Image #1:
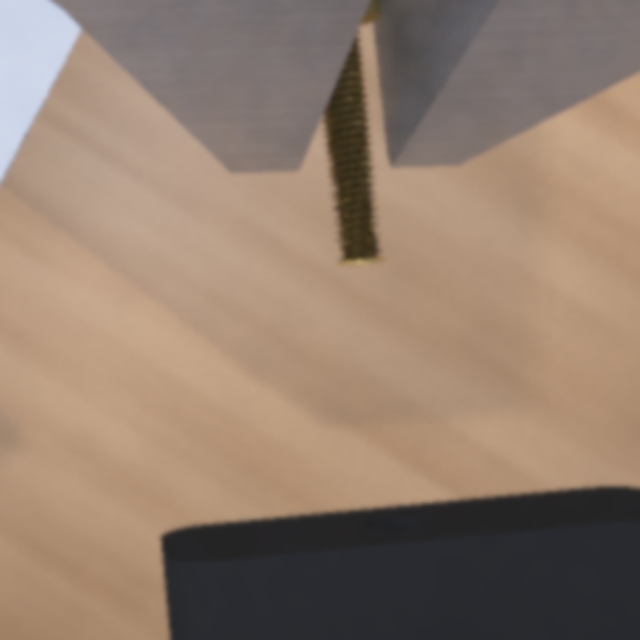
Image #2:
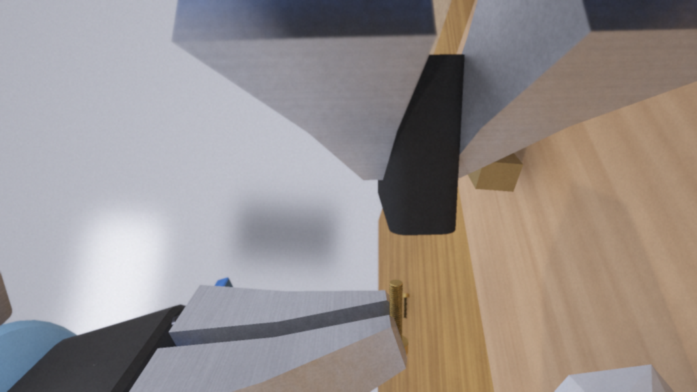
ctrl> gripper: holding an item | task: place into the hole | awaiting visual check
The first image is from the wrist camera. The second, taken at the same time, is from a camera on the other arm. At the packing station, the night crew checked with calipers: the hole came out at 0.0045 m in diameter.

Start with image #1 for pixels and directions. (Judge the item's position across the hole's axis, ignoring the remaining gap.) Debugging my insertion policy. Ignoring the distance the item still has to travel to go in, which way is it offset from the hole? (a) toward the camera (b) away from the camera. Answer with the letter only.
a
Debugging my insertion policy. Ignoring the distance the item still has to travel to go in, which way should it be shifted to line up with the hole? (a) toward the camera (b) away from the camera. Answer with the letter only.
b
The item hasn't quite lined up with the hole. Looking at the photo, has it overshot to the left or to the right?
It has overshot to the left.
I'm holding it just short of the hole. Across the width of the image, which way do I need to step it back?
To the right.
